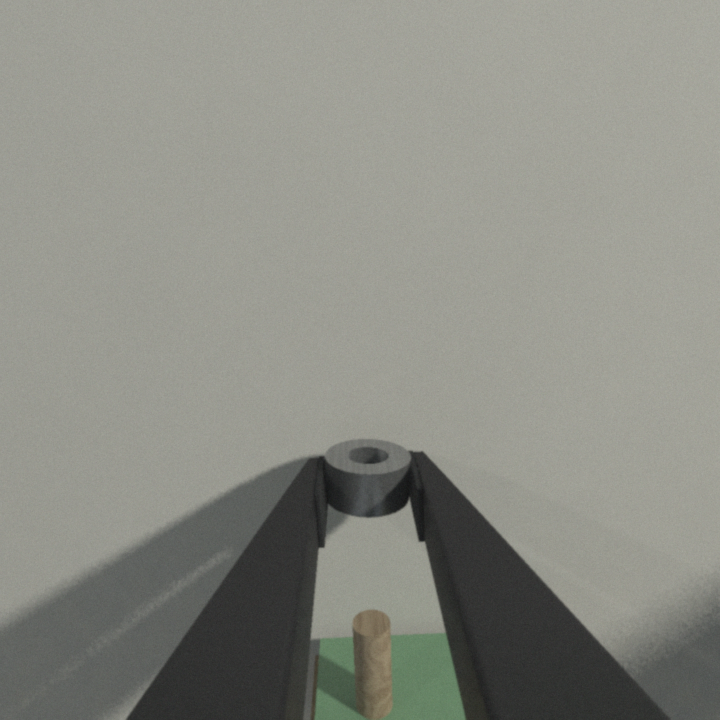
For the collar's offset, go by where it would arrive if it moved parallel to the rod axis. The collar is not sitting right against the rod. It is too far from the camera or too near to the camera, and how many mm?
Too far from the camera, by 8.6 mm.

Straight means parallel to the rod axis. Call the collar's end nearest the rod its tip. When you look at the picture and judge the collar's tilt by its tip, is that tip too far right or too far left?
The tip is too far left.

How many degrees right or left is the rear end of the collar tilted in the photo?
2.9° right.

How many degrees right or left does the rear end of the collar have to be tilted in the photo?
2.9° left.
